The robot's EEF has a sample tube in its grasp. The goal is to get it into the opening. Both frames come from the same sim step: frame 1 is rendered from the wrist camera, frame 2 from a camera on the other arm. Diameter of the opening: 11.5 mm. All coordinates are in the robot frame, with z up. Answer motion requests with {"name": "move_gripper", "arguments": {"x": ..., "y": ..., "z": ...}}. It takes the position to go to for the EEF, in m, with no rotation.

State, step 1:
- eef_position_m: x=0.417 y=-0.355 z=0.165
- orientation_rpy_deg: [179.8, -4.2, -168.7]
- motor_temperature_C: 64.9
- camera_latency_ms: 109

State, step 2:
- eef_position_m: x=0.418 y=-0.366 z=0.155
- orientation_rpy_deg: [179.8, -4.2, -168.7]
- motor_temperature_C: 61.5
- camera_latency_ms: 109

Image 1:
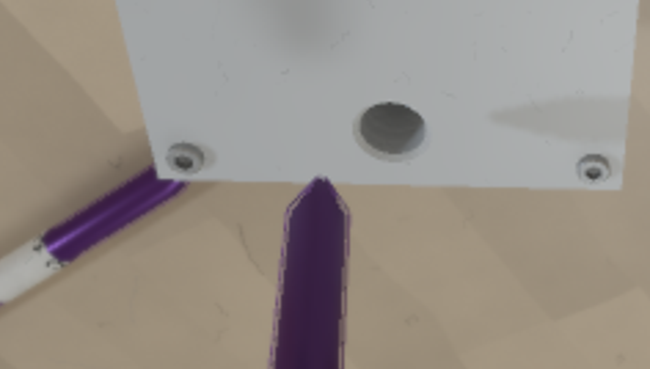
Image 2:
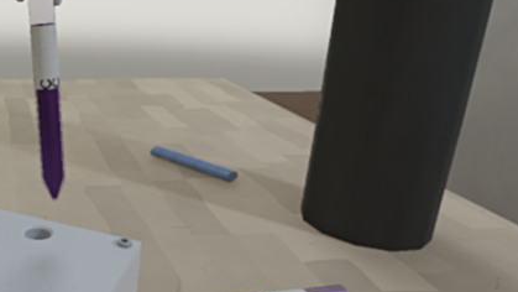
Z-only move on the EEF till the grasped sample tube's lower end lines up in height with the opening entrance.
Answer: {"name": "move_gripper", "arguments": {"x": 0.418, "y": -0.366, "z": 0.136}}
